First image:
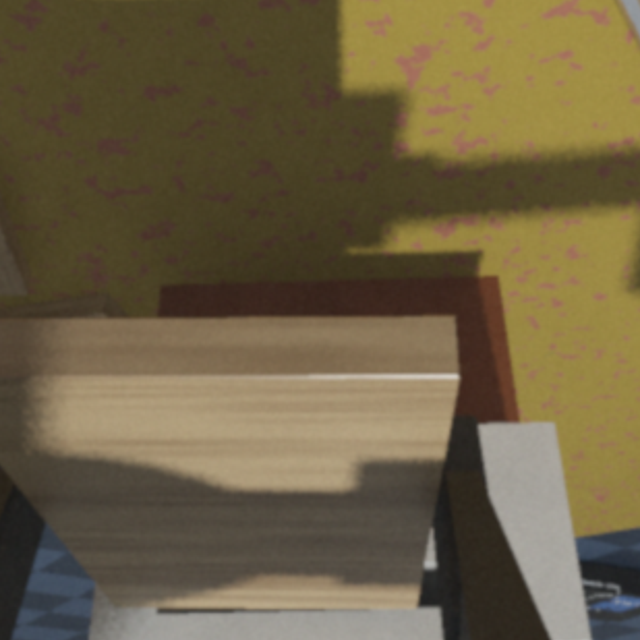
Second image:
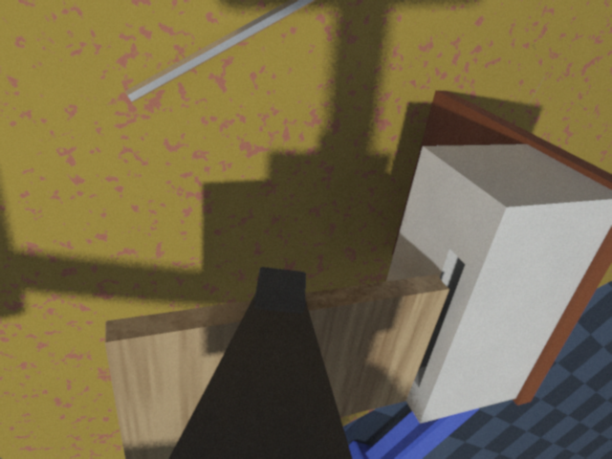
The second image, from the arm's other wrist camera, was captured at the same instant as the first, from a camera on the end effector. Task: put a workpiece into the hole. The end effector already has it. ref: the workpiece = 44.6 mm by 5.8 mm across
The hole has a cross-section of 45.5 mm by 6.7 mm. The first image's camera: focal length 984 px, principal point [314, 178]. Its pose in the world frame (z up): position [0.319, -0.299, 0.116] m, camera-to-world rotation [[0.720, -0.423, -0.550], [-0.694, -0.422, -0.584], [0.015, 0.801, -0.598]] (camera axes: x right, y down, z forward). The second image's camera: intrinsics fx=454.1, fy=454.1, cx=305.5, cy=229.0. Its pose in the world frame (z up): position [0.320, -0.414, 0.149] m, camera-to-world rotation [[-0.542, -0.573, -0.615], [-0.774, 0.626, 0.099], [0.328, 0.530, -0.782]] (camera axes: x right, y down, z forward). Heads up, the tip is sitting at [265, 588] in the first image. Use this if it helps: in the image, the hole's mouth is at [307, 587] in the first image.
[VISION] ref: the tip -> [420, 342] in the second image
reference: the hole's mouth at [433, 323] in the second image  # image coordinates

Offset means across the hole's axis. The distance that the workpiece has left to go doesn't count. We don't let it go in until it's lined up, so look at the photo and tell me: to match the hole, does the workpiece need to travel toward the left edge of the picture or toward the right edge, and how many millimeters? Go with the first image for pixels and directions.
Toward the right edge, 6.1 mm

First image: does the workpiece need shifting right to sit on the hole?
yes

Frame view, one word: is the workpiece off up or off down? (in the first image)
down

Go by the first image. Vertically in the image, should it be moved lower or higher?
Higher

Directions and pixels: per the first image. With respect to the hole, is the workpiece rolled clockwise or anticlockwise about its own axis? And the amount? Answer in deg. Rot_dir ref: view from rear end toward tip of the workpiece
1.6° clockwise

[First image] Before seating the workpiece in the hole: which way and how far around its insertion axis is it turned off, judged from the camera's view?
clockwise 1.6°

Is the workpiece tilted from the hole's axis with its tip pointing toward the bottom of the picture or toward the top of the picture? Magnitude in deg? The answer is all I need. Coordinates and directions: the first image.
0.0°
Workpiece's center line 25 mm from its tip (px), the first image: [251, 537]
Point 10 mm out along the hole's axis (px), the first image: [304, 569]
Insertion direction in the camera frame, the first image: [0.03, 0.60, 0.80]
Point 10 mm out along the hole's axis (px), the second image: [401, 328]
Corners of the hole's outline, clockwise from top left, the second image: [449, 248], [465, 264], [418, 387], [407, 370]
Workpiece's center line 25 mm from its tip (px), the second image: [338, 358]
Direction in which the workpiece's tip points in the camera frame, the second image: [0.94, -0.08, 0.34]
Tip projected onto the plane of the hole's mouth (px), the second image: [428, 341]
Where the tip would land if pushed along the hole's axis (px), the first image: [267, 592]
